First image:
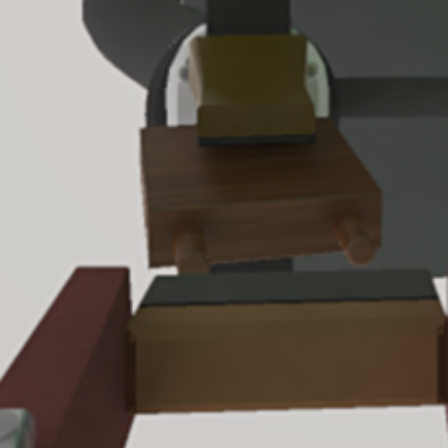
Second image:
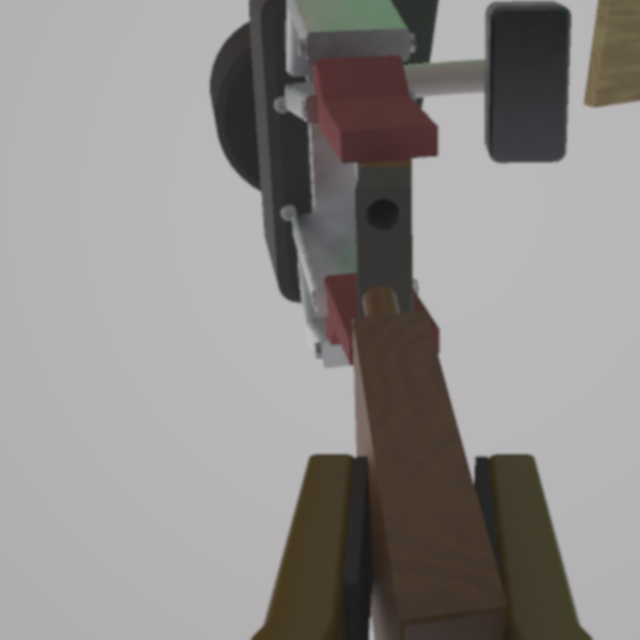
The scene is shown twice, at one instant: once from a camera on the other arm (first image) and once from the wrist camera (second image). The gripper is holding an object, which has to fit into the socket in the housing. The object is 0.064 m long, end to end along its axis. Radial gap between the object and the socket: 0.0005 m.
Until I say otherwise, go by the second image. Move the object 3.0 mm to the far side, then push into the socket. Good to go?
No. That move goes the wrong way. Swing the object's tail end 10° left and 10° to the near side, pivoting on its tip. Shift the object 3.0 mm to the near side. Then push it straight in.
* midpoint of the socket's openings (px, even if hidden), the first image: (292, 309)
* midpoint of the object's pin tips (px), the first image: (279, 260)
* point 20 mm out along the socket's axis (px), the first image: (296, 271)
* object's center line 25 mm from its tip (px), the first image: (259, 206)
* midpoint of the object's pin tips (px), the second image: (379, 364)
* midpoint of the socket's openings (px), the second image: (384, 281)
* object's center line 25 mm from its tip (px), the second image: (400, 473)
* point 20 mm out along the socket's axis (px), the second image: (380, 328)
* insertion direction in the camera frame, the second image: [0.00, -0.34, 0.94]
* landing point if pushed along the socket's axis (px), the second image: (384, 295)
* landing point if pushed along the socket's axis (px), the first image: (272, 309)
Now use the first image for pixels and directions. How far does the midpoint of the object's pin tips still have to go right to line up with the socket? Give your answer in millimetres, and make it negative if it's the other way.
3.0
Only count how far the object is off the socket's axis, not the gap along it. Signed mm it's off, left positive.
3.0 mm
